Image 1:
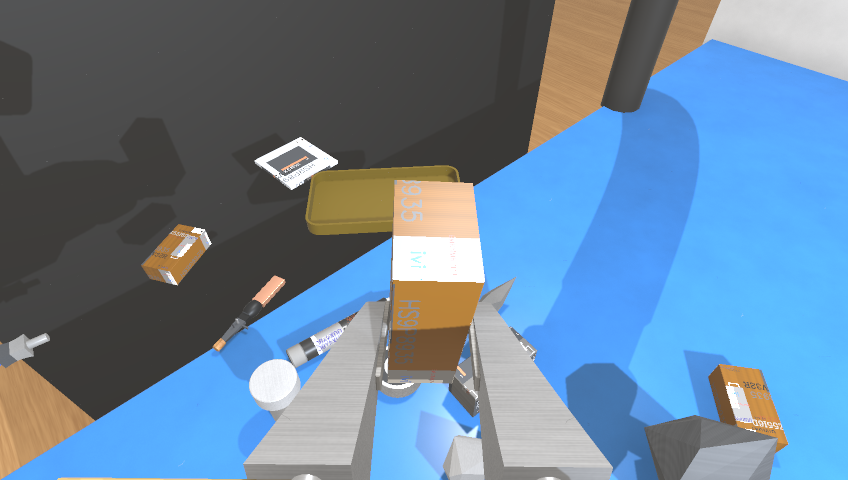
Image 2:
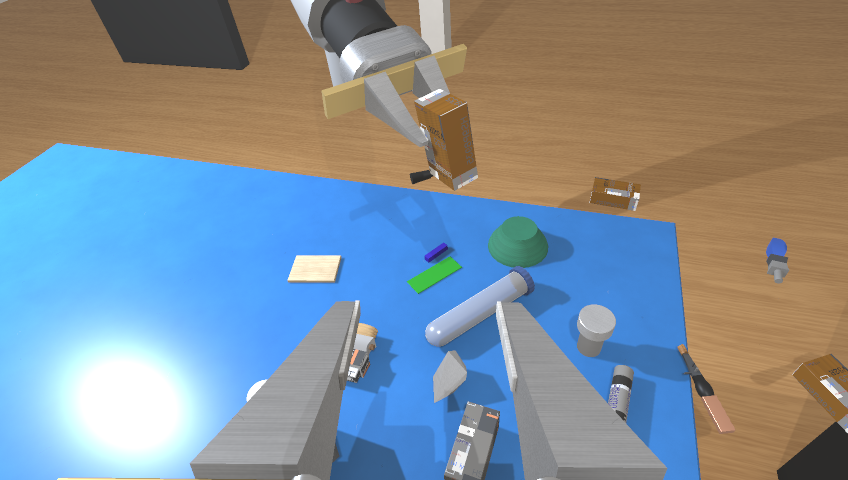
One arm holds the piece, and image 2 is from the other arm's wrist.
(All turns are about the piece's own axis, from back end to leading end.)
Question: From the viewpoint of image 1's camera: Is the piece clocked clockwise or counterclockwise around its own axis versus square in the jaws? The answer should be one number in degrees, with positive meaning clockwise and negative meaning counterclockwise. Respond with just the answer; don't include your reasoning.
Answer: 5
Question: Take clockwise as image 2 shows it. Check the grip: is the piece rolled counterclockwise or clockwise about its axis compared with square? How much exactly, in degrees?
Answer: counterclockwise, 5 degrees
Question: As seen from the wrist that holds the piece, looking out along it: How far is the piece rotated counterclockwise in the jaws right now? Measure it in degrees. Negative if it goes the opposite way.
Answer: -5
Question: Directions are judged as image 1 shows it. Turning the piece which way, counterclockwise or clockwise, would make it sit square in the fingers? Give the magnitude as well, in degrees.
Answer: counterclockwise, 5 degrees
